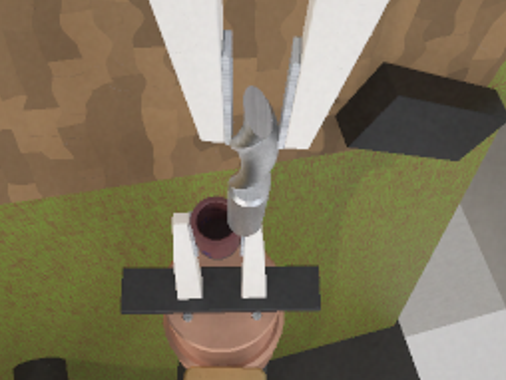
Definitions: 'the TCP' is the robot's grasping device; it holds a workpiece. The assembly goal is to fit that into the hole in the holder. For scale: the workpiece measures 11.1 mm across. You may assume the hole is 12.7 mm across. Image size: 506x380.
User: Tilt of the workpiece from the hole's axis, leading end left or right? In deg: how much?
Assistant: left, 1°

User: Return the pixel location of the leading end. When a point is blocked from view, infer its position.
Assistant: [245, 220]

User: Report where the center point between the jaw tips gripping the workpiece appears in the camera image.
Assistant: [255, 136]

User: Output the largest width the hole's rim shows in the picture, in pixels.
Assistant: 39 px

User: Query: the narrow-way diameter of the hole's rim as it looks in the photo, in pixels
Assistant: 37 px

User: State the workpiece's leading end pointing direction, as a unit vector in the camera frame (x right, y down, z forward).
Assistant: [-0.10, 0.23, 0.97]

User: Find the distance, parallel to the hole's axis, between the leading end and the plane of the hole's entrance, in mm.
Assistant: Hard to tell from nearly end-on: probably 0 to 10 mm. A look from the side would settle it.

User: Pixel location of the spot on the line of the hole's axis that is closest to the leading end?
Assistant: [215, 220]

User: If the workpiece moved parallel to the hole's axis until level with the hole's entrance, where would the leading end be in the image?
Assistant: [245, 221]

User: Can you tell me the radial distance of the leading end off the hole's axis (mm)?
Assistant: 9 mm

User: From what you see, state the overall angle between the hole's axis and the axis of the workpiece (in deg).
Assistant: 1°
